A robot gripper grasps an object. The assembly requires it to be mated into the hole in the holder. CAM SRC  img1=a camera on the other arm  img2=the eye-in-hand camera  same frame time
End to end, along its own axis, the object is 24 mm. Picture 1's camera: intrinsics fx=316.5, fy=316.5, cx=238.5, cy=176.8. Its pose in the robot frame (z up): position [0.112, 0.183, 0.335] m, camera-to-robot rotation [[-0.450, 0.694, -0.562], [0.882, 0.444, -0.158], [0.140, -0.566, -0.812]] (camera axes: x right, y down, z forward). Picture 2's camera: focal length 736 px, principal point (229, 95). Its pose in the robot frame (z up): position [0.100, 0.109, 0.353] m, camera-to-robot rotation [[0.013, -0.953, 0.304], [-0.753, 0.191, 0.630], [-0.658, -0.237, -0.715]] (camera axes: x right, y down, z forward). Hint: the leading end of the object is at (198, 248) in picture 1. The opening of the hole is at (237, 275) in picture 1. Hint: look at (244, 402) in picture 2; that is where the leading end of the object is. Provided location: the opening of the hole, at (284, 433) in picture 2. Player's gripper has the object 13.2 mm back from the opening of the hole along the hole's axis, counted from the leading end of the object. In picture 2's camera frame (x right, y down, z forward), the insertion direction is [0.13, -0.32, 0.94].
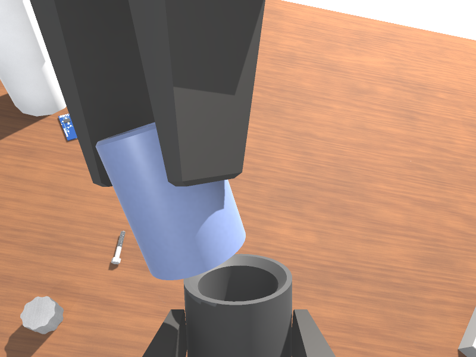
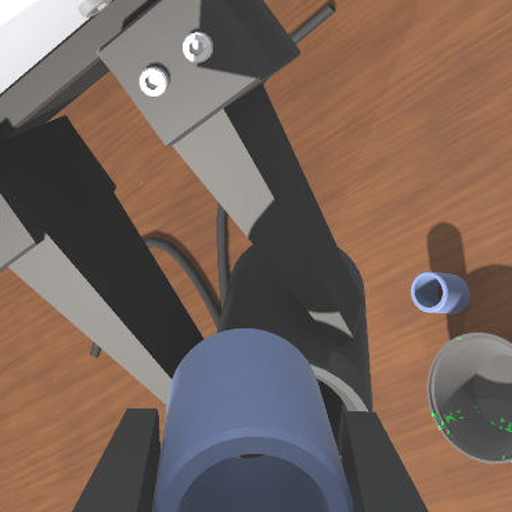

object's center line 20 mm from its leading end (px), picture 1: (159, 148)
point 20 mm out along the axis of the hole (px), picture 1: (236, 194)
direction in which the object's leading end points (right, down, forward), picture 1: [0.29, 0.92, 0.26]
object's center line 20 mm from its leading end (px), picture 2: (251, 501)
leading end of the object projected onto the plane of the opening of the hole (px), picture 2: (255, 335)
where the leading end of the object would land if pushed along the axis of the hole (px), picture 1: (200, 313)

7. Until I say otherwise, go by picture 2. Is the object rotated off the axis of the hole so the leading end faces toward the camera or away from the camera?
away

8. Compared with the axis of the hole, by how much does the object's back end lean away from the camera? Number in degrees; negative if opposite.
-16

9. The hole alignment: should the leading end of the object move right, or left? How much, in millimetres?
right, 5.8 mm

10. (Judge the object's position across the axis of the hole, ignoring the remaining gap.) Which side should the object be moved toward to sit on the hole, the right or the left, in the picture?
right

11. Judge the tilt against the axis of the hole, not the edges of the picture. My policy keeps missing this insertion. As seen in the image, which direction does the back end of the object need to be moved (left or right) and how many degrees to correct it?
Left, 7 degrees

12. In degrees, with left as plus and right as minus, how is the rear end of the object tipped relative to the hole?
-7°

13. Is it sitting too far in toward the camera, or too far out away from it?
Too far in toward the camera

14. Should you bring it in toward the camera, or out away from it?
Out away from it

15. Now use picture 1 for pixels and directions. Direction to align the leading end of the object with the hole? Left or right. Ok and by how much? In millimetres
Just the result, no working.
right, 8.3 mm

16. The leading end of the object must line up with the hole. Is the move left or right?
right
